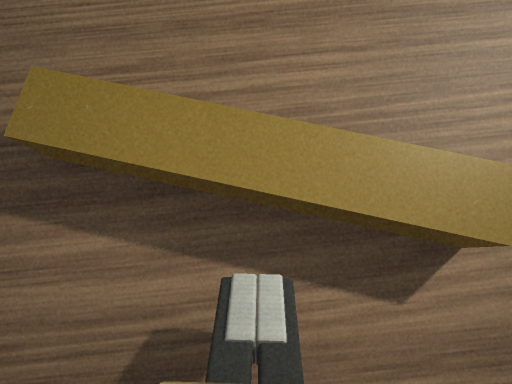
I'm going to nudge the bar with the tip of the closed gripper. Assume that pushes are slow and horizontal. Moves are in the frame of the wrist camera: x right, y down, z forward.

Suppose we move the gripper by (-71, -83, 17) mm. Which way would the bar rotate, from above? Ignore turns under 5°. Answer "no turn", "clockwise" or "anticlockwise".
clockwise

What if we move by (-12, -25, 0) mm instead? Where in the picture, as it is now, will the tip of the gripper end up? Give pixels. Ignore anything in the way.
(226, 221)

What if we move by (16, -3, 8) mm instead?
(296, 272)
